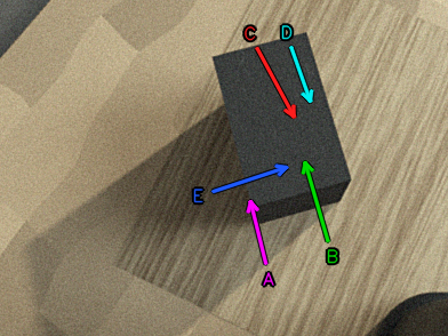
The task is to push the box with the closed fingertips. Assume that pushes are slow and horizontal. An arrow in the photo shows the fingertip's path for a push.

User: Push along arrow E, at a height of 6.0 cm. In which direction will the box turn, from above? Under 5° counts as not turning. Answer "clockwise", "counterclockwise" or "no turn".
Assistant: counterclockwise

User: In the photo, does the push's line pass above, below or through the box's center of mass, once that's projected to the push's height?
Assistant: Below it

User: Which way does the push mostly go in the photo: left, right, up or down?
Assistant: right

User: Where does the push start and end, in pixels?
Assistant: From [213, 191] to [286, 167]
